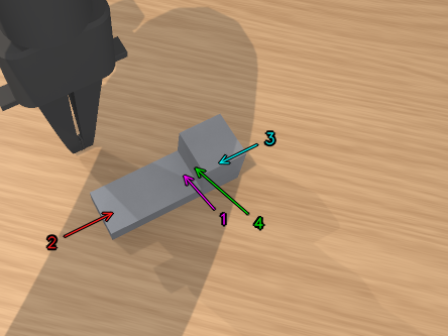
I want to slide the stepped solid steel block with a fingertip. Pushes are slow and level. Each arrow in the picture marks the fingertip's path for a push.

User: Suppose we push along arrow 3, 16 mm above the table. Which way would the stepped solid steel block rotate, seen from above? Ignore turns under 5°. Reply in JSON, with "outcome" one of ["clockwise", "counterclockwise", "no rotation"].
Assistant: {"outcome": "no rotation"}
